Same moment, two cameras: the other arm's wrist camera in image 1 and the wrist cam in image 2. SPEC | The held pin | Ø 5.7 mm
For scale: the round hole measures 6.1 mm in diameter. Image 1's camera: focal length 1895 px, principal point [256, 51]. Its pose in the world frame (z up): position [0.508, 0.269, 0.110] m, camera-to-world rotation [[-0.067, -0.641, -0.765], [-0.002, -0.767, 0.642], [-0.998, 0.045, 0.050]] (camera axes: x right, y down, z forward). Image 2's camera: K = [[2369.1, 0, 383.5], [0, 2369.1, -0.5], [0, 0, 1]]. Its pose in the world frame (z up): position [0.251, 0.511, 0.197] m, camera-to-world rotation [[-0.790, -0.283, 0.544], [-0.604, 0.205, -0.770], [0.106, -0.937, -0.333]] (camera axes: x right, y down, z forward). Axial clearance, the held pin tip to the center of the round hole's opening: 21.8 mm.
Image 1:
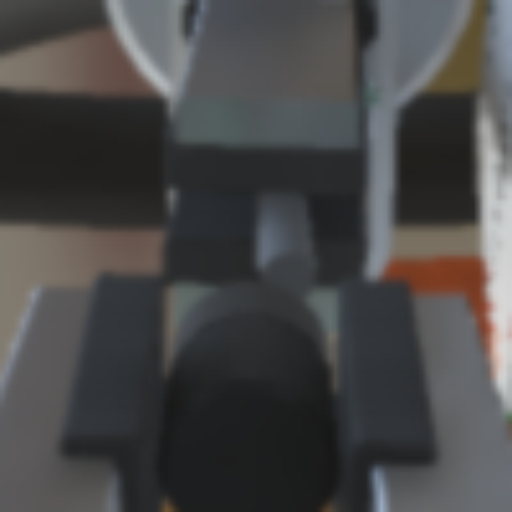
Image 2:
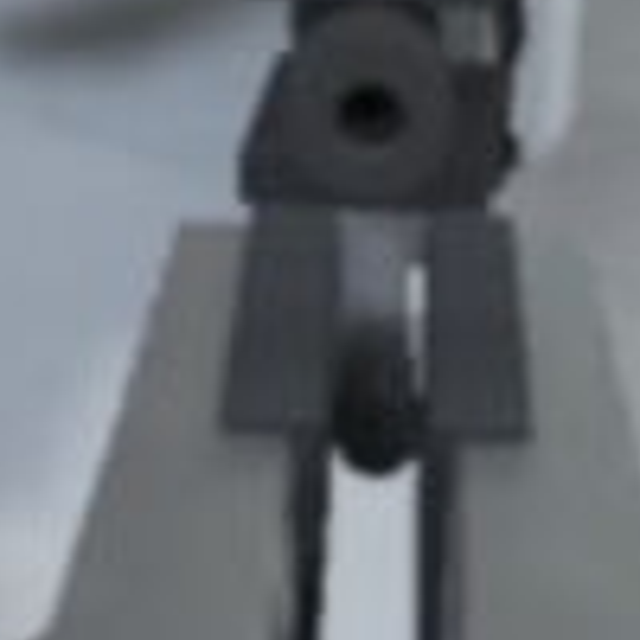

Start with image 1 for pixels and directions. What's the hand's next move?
Move the held pin 3.6 mm left. Then guide it straight in.
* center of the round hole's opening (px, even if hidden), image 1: [250, 356]
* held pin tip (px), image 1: [288, 279]
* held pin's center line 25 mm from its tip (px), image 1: [282, 208]
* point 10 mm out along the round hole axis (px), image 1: [251, 318]
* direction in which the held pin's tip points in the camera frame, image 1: [0.01, 0.21, -0.98]
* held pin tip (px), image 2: [371, 263]
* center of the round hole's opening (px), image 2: [369, 120]
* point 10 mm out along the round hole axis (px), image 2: [371, 163]
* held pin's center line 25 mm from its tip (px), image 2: [375, 410]
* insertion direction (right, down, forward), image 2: [-0.02, -0.30, 0.95]
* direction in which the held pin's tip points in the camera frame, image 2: [-0.02, -0.29, 0.96]
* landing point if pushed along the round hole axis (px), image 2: [368, 159]
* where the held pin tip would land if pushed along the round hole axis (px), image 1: [290, 357]
